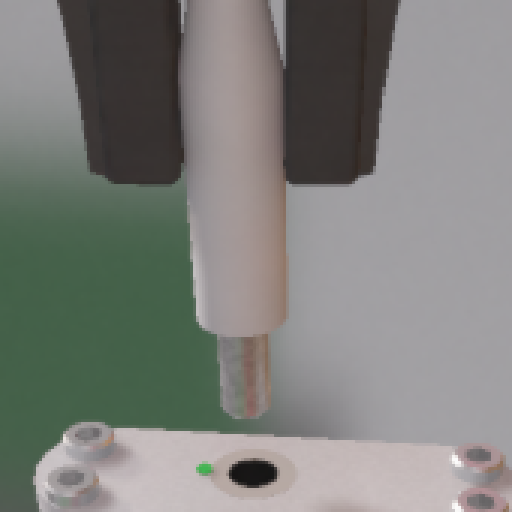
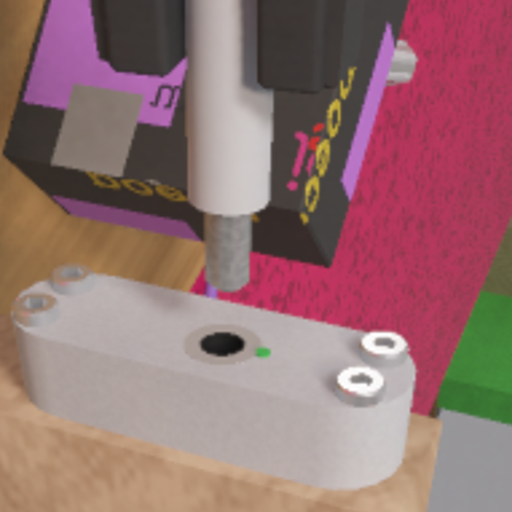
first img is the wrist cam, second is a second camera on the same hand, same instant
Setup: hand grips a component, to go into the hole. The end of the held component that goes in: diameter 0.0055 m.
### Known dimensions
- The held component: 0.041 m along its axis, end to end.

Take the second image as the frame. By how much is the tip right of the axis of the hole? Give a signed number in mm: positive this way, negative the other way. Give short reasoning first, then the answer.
Tip at (227, 284), hole at (222, 344)
Gap along the axis ≈ 8.5 mm
Pushed straight in, it lands at (228, 343)
Its miss has a component of 5.6 px right
Scale that way ≈ 7.53 px/mm
Offset = 5.6 / 7.53 = 0.7 mm
Final answer: 0.7
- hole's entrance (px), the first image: (253, 473)
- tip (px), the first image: (246, 410)
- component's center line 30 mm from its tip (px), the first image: (232, 114)
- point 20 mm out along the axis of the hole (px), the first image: (251, 308)
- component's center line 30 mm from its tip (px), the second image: (231, 16)
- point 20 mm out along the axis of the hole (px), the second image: (219, 193)
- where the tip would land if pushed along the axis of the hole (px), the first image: (247, 474)
